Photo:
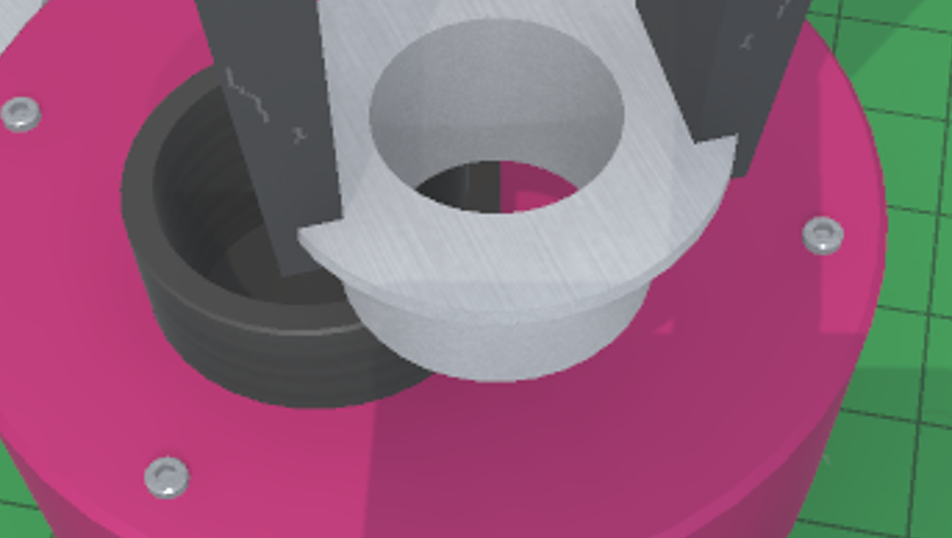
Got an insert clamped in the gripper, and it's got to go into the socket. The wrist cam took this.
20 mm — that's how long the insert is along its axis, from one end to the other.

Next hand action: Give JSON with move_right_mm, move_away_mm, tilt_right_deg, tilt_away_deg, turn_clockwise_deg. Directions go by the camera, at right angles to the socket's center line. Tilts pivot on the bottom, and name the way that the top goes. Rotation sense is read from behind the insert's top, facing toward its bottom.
{"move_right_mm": -18.5, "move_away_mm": 11.5, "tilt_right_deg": 0, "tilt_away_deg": 1, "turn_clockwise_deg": 0}
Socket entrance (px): (311, 176)
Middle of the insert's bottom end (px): (496, 248)
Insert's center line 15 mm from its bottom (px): (496, 147)
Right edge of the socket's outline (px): (468, 164)
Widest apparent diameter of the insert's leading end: 316 px
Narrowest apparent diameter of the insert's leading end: 253 px
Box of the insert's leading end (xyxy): [338, 126, 653, 381]
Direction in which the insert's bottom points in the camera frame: [0.00, 0.43, 0.90]
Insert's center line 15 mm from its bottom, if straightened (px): (496, 145)
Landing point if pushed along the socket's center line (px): (496, 250)
